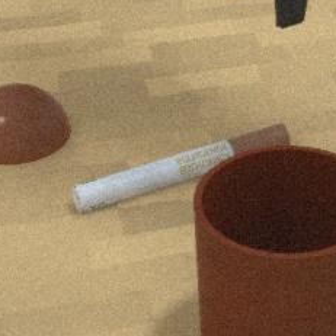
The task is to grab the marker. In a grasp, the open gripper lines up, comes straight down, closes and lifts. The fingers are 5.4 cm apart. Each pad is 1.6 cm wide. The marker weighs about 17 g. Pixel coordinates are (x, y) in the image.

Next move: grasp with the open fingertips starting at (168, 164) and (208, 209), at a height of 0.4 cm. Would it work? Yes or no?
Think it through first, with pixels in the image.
Way in: clear.
The fingers overlap it by 1.2 cm from their tips.
Width at the pads: 1.7 cm
Once gripped, the pads press on it head-on.
Weight: about 17 g
Center of mass: (185, 165), 0.6 cm horizontally from the middle of where it's gripped
The pads can hold that.
Answer: Yes
